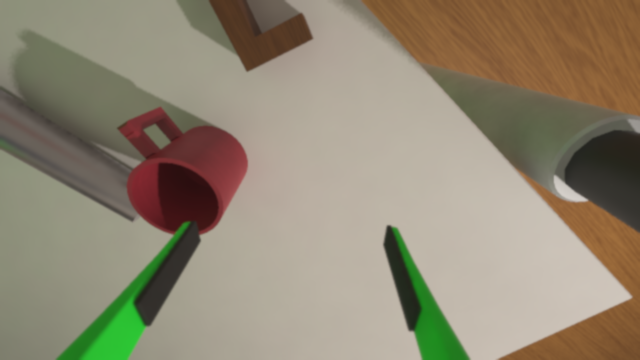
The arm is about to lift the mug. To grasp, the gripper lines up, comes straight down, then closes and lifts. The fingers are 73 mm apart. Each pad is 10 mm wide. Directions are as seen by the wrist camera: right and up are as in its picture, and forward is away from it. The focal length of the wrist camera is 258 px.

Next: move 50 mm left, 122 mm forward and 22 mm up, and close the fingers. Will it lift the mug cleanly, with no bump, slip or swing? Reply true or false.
true

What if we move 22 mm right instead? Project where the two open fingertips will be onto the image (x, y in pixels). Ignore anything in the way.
(255, 230) and (440, 234)

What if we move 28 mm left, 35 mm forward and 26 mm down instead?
(177, 266) and (315, 269)

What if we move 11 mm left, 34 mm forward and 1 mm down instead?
(209, 219) and (348, 222)

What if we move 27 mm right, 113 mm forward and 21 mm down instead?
(295, 229) and (383, 231)

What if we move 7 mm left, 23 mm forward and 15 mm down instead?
(207, 252) and (357, 255)

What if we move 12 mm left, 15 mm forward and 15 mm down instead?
(187, 256) and (348, 260)

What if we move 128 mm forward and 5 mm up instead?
(266, 196) and (348, 198)
